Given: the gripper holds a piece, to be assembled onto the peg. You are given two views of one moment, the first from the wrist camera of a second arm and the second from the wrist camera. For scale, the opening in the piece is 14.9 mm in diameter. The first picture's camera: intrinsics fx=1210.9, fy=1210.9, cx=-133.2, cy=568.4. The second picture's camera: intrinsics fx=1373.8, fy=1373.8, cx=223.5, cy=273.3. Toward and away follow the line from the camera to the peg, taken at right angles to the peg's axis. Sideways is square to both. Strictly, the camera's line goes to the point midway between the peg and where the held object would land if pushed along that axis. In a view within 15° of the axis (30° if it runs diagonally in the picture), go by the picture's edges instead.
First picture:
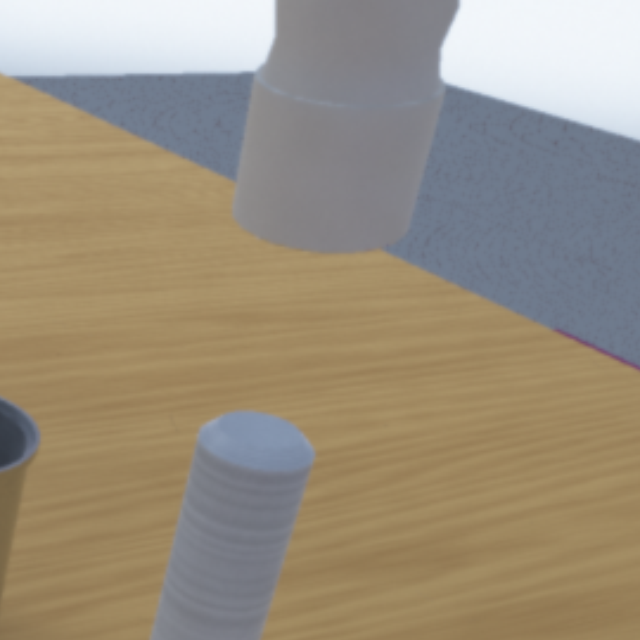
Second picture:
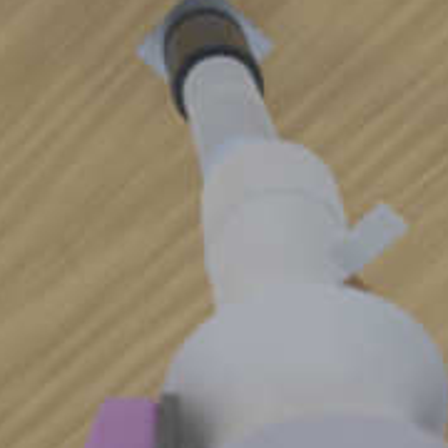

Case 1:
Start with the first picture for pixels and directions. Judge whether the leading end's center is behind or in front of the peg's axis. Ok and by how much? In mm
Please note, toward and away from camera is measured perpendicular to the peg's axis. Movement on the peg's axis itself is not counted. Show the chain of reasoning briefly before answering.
The first picture: leading end at x=318, y=219, peg at x=259, y=429
The second picture: leading end at x=269, y=202, peg at x=249, y=179
Let g be the gap along the axis, d the offset away from the first picture's camera, and s the offset to the right in the first picture
s ≈ 0.3 mm
In the first picture it looks 25.2 mm out along the axis: 0.91 g + 0.41 d = 25.2
In the second picture it looks 4.0 mm out along the axis: 0.33 g - 0.9 d + 0.28 s = 4.0
Solving: g = 25.4 mm, d = 5.0 mm
Answer: Behind, 5.0 mm
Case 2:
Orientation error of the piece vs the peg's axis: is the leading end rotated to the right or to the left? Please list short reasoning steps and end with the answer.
Leading end at x=318, y=219
20 mm back along its center line: x=357, y=40
If it were straight, that would be at x=366, y=36
The difference has a component of 8.5 px to the left
At about 9.71 px/mm, that's 8.5 / 9.71 = 0.9 mm
Its rear end leans asin(0.9 / 20) = 3° that way, so its leading end points to the right
Answer: Right
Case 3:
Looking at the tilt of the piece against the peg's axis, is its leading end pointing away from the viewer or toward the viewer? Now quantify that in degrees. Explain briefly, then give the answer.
If it were straight, the piece would be seen about 75° from end-on
It's seen about 68° from end-on
Its rear end leans 75 - 68 = 7° toward the viewer, so its leading end points away from the viewer
Answer: Away, 7 degrees
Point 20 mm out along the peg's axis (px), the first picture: x=300, y=275
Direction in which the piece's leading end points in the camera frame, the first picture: [0.03, 0.78, 0.63]
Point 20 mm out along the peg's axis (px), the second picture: x=263, y=221
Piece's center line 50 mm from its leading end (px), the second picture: x=303, y=398
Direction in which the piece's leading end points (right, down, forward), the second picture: [-0.05, -0.49, 0.87]
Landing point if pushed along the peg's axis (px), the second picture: x=250, y=150
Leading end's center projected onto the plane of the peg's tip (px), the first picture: x=266, y=414
